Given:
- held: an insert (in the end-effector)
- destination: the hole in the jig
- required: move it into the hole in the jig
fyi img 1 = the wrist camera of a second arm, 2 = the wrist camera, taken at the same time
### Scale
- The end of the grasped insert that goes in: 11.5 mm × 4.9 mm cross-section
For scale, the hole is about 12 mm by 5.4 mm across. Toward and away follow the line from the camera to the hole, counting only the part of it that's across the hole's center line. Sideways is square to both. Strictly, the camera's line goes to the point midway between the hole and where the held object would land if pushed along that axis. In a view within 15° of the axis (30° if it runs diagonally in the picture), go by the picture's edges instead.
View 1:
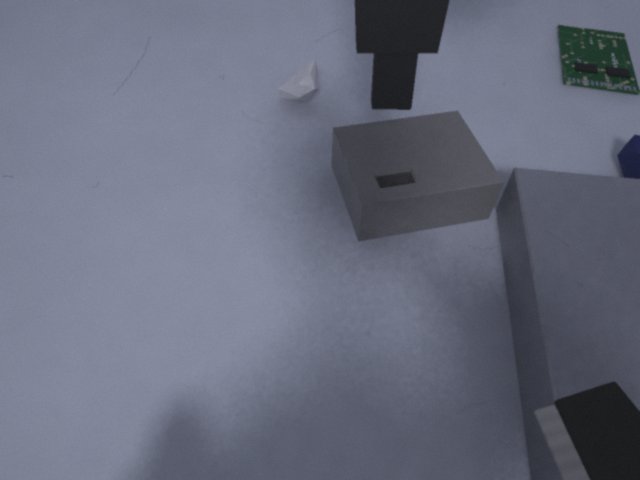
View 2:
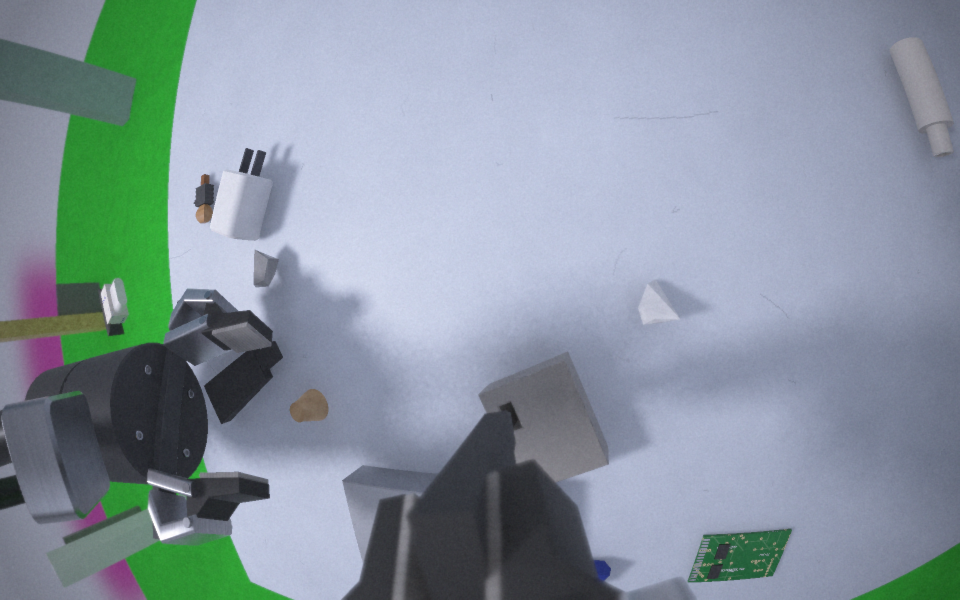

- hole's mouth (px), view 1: (395, 178)
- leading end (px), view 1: (390, 105)
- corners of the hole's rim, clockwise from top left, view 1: (375, 175), (410, 169), (416, 181), (380, 186)
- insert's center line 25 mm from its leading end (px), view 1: (398, 16)
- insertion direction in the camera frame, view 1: [-0.01, 0.62, 0.78]
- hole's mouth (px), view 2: (510, 417)
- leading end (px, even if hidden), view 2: (506, 428)
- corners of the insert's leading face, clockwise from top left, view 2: (496, 414), (510, 412), (515, 441), (502, 443)
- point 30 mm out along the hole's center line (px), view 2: (491, 446)
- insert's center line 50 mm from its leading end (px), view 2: (488, 495)
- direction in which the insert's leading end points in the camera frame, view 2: [0.14, 0.00, 0.99]
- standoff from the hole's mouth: 25 mm
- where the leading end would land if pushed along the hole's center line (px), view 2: (519, 406)
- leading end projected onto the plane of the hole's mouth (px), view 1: (381, 168)
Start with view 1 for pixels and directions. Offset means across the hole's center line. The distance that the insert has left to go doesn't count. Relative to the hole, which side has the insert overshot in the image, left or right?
Left
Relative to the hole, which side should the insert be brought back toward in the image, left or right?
Right
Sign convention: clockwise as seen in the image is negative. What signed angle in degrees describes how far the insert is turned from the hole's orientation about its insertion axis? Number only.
-14
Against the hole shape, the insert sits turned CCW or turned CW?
CW
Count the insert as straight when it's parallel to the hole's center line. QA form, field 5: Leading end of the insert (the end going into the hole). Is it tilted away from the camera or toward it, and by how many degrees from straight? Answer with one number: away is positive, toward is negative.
-8°
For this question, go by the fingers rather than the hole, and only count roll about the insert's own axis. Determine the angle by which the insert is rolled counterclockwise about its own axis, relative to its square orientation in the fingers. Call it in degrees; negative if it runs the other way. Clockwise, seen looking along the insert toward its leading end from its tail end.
-14
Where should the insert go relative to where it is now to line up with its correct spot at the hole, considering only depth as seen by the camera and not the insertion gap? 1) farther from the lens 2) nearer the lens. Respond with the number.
2
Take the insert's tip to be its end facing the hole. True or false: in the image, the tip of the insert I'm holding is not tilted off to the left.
True
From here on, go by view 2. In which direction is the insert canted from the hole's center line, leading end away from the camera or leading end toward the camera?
away
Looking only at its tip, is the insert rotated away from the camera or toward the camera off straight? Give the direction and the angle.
Away from the camera, 7°
